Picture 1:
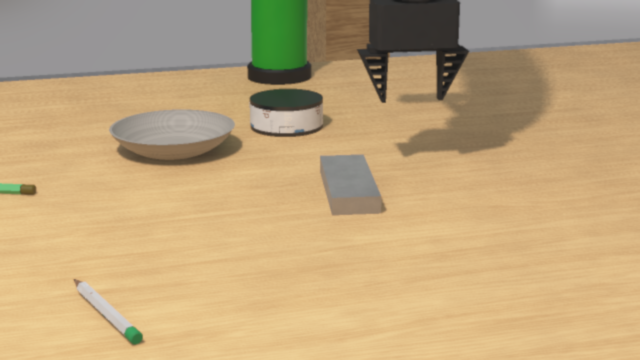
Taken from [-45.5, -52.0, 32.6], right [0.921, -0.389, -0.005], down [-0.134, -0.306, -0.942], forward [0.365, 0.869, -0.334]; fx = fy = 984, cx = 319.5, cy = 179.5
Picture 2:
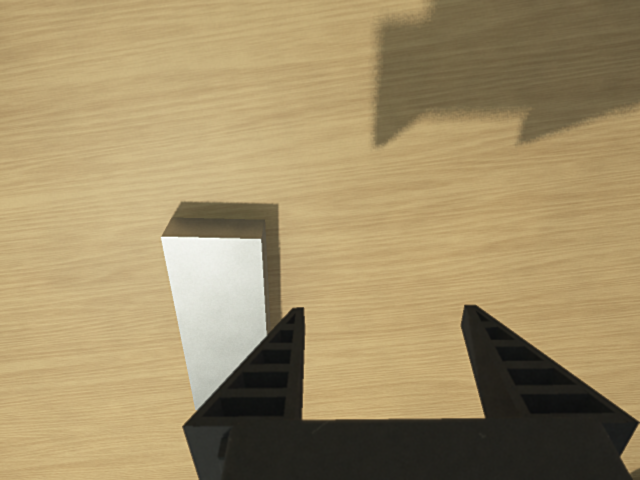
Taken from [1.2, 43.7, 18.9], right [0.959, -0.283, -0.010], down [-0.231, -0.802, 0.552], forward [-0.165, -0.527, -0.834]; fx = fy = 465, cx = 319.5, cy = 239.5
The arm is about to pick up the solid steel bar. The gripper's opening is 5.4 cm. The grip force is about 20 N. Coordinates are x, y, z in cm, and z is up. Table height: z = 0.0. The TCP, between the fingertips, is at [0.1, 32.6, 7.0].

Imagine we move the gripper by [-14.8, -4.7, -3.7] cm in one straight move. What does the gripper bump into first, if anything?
Nothing

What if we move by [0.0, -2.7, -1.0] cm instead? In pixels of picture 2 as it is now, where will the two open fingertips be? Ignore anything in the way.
[326, 348] and [464, 346]

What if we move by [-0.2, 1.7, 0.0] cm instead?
[284, 281] and [449, 278]

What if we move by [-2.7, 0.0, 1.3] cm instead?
[226, 360] and [389, 358]

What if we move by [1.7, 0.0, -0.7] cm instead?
[351, 294] and [507, 292]

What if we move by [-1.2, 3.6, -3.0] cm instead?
[246, 197] and [395, 193]

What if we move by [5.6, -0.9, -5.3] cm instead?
[438, 220] and [565, 218]

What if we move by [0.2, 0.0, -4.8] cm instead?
[312, 240] and [438, 238]
